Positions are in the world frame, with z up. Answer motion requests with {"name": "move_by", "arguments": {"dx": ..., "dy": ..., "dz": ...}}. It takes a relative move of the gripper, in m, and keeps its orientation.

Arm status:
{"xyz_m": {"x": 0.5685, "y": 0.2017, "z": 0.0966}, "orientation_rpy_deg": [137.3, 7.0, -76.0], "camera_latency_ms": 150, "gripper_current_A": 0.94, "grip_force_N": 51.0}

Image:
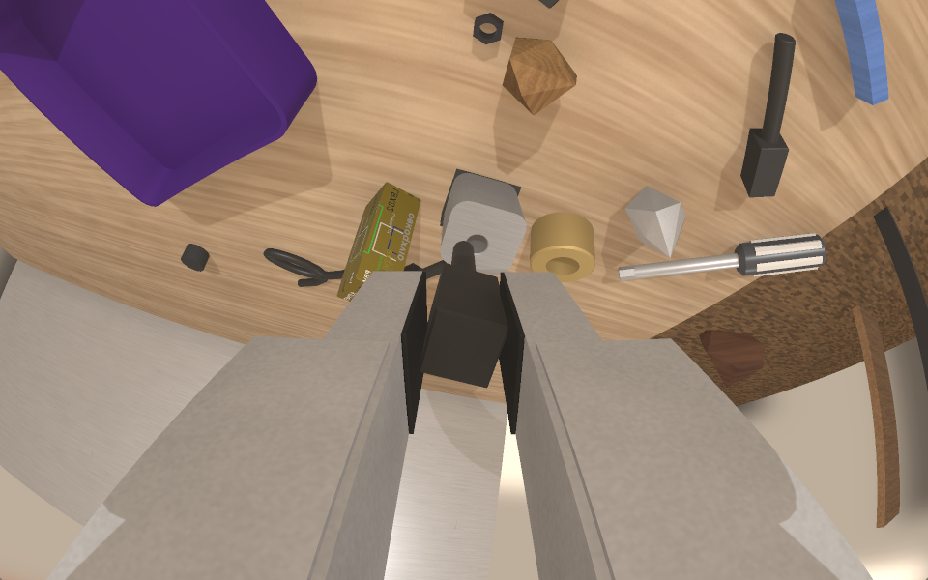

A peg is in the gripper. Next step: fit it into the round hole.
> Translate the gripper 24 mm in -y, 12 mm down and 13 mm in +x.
{"name": "move_by", "arguments": {"dx": 0.0130, "dy": -0.0240, "dz": -0.0120}}
